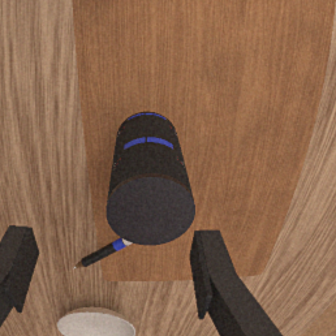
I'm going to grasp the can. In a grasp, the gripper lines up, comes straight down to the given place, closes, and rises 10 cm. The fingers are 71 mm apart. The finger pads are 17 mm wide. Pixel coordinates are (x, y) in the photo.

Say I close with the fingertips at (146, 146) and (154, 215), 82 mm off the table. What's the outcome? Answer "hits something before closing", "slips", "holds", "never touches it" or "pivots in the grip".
holds
